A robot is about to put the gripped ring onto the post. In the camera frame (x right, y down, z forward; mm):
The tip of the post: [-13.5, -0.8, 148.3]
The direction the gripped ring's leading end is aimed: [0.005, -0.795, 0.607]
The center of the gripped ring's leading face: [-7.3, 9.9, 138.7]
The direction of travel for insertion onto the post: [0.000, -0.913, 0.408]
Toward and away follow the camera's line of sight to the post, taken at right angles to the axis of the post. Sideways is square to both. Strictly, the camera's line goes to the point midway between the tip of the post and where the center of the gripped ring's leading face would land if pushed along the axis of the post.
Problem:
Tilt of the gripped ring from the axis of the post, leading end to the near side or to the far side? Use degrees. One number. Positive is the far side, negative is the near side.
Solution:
13.2

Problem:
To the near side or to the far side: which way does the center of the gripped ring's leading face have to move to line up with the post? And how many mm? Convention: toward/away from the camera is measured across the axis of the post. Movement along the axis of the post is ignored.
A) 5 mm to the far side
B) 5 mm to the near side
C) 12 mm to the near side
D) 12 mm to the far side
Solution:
A

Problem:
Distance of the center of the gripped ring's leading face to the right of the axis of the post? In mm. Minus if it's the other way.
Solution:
6

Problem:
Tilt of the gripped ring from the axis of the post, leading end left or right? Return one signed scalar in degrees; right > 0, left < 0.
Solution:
1.3
